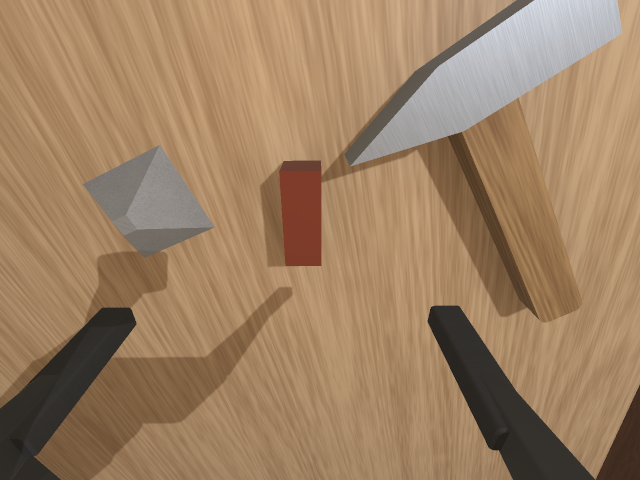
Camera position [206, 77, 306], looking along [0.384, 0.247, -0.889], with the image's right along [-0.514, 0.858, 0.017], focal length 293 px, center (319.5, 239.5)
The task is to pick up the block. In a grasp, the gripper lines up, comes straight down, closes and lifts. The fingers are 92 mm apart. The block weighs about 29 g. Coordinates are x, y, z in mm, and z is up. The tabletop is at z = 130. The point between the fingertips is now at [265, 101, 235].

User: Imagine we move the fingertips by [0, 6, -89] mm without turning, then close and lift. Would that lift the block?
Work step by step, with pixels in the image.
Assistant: Open fingertips: [227, 215] and [383, 215]
Their height above the table: 16 mm
Way in: clear.
The fingers overlap it by 10 mm from their tips.
Width at the pads: 21 mm
Once gripped, the pads press on it head-on.
Weight: about 29 g
Center of mass: [302, 213], 1 mm horizontally from the middle of where it's gripped
The pads can hold that.
Answer: Yes.
